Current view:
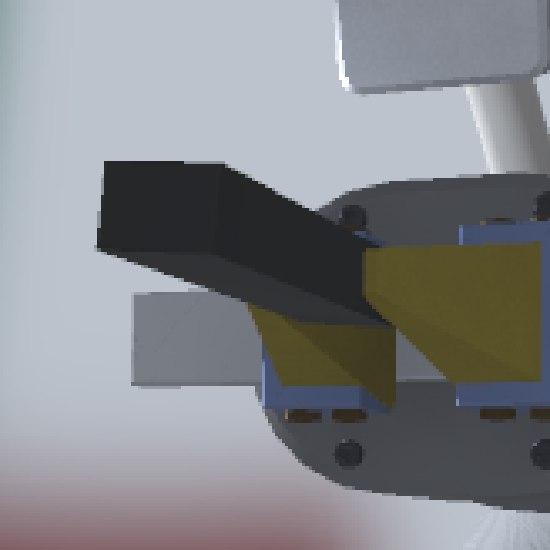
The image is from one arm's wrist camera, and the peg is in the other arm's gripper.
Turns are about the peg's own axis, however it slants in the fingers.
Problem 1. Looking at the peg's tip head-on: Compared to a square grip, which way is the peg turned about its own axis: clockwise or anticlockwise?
Clockwise
